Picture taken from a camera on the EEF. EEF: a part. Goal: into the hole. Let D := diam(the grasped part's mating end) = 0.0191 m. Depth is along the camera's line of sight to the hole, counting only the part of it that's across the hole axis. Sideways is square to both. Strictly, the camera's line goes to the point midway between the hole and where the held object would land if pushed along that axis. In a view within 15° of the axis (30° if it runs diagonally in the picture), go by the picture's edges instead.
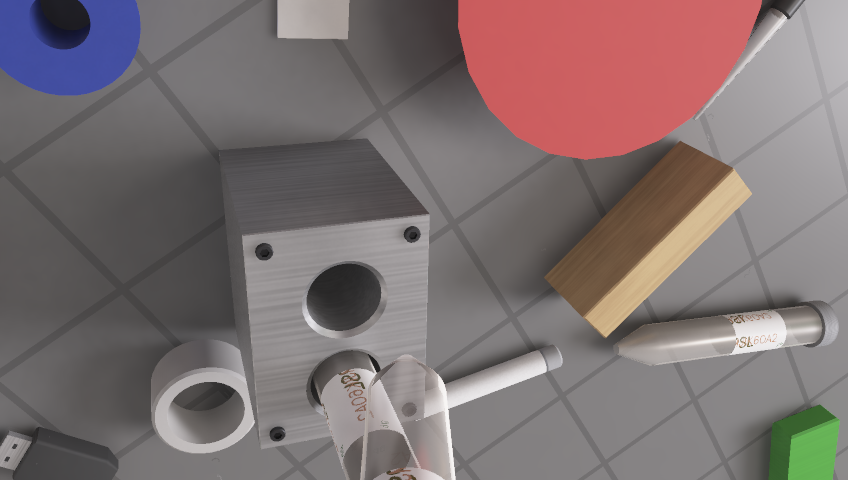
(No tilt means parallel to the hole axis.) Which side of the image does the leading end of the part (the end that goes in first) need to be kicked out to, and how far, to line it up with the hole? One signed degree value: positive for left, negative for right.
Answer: 13°

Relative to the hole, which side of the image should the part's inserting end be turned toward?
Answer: Left

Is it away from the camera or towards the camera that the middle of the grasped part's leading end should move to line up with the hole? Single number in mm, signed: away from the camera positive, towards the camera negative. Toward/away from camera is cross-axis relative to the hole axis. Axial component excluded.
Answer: -4.4

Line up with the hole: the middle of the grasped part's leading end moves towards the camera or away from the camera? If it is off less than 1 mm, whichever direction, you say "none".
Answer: Towards

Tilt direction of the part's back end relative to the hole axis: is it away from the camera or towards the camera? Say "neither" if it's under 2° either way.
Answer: Towards

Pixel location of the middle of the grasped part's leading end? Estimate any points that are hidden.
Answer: [406, 362]

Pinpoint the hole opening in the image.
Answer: [345, 300]

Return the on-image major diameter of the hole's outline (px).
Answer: 77

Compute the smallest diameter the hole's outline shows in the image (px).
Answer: 65

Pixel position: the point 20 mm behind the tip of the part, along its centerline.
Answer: [406, 403]

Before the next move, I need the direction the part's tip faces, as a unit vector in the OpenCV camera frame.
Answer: [-0.03, -0.33, 0.94]

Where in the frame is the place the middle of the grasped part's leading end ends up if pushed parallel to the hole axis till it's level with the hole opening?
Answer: [373, 300]

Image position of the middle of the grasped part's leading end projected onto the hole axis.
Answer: [375, 363]
